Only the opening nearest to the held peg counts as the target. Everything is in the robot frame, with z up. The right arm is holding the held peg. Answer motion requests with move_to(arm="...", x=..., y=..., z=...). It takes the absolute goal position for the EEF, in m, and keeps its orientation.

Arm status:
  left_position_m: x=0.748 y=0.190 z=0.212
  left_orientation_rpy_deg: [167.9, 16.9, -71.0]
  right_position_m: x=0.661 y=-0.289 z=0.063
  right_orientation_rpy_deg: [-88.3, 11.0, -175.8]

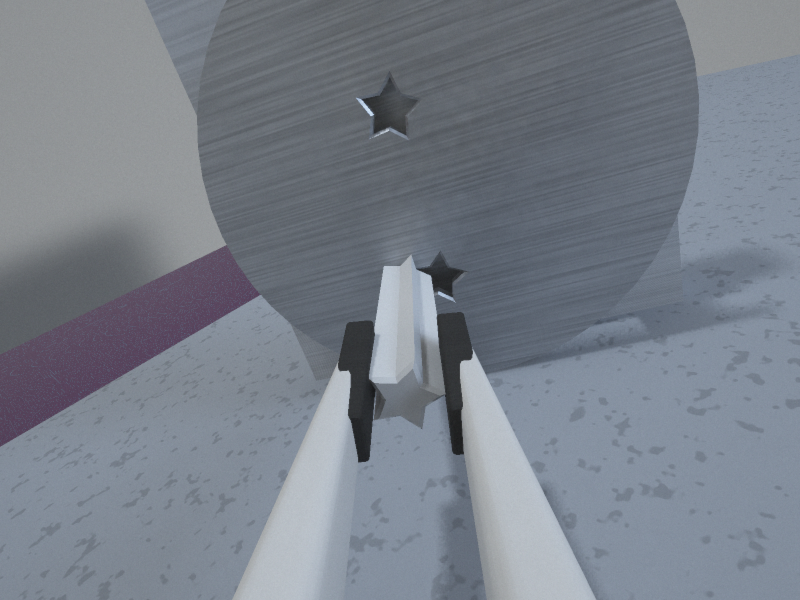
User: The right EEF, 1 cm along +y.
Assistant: move_to(arm="right", x=0.661, y=-0.279, z=0.063)
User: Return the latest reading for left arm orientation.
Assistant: [167.9, 16.9, -71.0]
